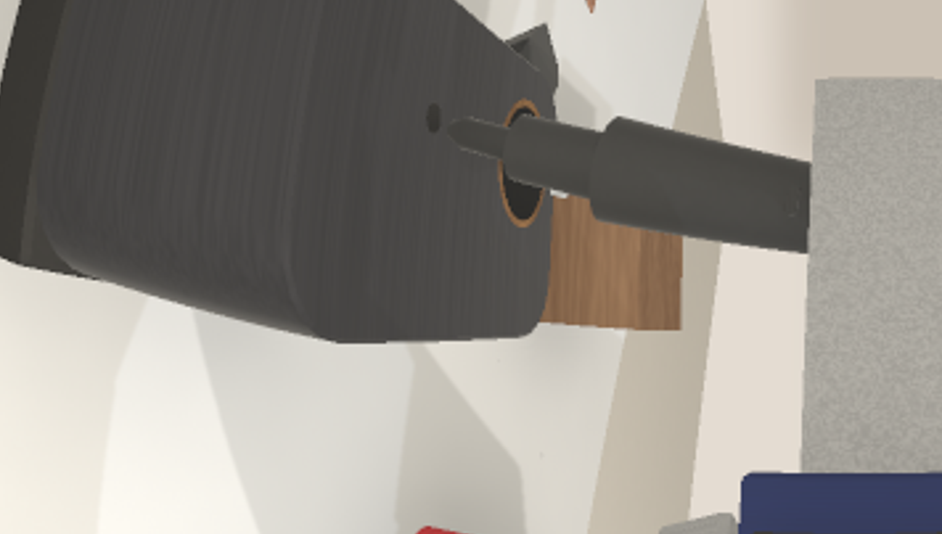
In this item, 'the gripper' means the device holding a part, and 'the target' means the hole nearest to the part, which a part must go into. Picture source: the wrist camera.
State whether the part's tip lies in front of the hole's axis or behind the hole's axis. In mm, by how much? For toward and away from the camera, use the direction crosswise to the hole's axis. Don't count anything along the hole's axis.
in front, 9.9 mm
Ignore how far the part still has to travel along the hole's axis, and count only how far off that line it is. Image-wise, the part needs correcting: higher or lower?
Higher
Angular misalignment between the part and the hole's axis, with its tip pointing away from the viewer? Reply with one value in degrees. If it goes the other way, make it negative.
4
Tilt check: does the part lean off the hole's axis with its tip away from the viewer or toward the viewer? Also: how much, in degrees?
away, 4°
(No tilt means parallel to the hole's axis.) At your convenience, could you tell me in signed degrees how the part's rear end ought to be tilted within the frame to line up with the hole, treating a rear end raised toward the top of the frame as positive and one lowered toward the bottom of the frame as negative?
+10°
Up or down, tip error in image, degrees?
Up 10°
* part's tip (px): (451, 129)
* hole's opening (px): (434, 117)
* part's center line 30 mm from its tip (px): (714, 190)
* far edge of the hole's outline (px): (441, 118)
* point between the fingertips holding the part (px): (874, 189)
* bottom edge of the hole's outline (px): (433, 133)
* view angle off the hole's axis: 61°
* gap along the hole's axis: 7.6 mm
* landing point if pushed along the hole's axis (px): (393, 125)
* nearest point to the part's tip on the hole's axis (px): (488, 120)
